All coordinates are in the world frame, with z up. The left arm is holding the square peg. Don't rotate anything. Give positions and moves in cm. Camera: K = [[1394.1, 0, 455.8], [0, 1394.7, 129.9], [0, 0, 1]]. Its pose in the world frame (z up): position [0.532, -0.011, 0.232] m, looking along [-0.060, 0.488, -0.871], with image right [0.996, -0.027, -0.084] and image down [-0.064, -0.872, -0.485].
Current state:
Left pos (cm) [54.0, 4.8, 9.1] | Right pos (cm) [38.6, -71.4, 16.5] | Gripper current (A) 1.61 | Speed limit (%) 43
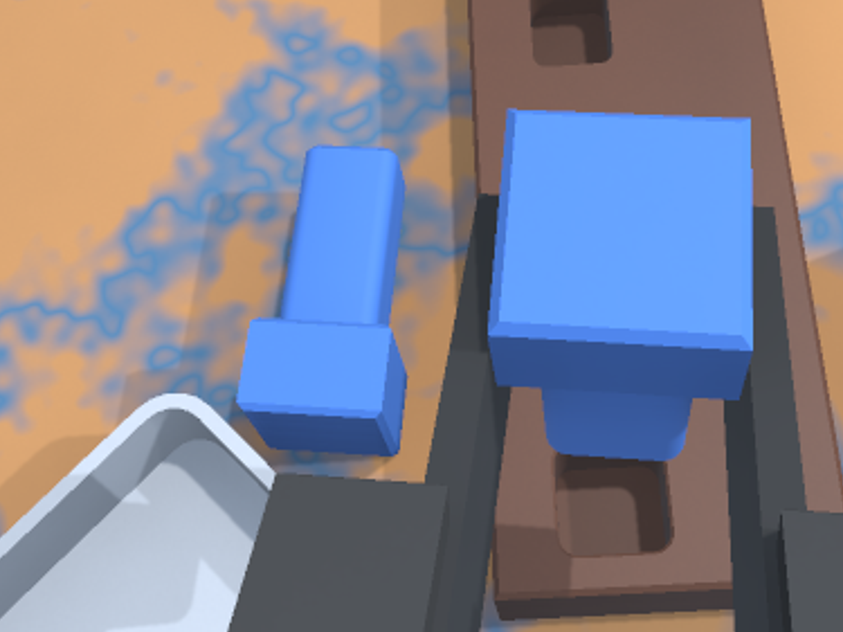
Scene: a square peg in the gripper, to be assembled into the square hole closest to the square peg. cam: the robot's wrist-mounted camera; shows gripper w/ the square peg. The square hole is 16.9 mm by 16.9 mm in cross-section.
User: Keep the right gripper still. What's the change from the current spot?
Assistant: [0.0, 0.0, 0.0]
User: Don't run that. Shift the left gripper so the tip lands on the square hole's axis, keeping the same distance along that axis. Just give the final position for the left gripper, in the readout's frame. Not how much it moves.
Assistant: [54.0, 4.8, 9.1]
